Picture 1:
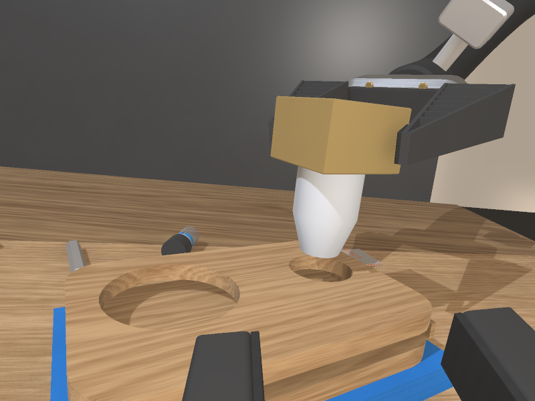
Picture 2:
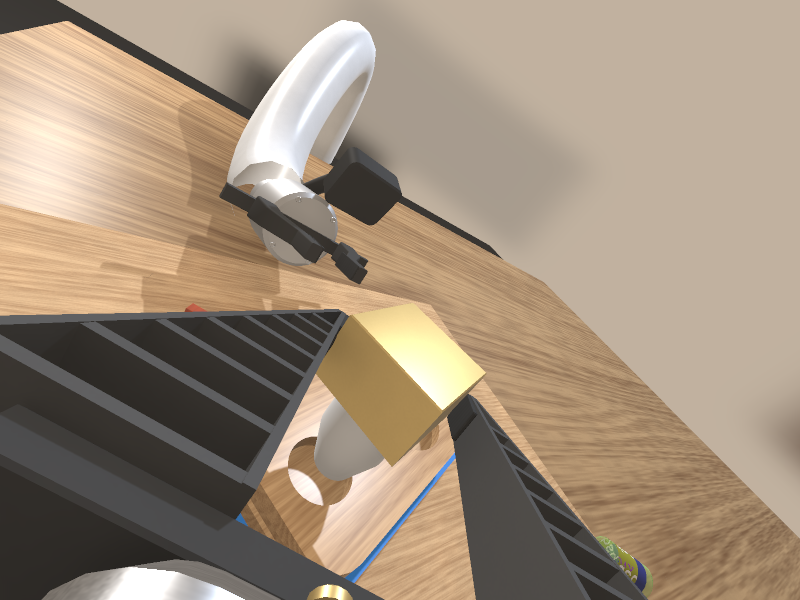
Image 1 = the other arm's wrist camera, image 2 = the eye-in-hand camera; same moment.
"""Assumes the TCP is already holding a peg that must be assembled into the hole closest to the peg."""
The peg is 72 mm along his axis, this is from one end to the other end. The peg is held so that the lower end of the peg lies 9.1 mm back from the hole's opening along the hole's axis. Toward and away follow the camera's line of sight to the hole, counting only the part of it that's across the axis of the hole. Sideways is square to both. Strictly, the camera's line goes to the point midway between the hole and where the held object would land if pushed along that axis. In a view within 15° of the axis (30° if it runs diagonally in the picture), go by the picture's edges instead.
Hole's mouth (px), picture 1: (320, 267)
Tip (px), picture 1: (319, 250)
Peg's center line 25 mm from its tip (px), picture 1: (326, 202)
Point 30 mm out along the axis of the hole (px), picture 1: (327, 210)
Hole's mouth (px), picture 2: (321, 468)
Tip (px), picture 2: (334, 459)
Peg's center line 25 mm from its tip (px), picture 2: (361, 424)
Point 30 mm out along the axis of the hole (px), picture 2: (354, 430)
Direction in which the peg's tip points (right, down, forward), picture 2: [-0.53, 0.75, 0.40]
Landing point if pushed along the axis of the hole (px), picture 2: (324, 470)
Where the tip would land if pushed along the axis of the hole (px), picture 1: (317, 266)

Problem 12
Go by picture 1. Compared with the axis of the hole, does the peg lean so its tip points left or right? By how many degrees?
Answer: 1° left

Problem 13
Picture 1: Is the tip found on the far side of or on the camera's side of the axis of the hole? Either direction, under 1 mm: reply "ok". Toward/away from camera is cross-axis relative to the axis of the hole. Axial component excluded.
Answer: ok

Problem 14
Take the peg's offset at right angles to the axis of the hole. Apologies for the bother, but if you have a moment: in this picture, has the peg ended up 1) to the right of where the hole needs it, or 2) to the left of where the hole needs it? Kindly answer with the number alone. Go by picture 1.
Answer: 2

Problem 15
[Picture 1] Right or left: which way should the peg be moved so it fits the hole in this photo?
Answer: right

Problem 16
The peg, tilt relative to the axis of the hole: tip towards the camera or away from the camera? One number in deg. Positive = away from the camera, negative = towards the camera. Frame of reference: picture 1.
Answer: +2

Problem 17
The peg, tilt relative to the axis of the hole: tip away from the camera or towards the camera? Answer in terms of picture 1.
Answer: Away
